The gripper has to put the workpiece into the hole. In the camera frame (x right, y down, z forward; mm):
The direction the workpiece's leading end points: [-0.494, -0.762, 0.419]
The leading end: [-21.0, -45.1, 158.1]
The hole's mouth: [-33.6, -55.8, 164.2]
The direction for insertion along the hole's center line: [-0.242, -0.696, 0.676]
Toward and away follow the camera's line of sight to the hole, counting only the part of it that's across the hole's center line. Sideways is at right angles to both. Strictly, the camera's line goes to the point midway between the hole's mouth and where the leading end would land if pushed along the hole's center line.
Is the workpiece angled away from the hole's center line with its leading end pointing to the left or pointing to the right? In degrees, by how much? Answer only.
left, 14°
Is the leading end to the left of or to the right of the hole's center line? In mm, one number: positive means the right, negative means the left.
9
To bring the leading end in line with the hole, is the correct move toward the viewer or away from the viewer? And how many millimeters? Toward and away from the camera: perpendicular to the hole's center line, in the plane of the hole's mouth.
toward, 4 mm
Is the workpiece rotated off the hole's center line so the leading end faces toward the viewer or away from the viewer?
toward
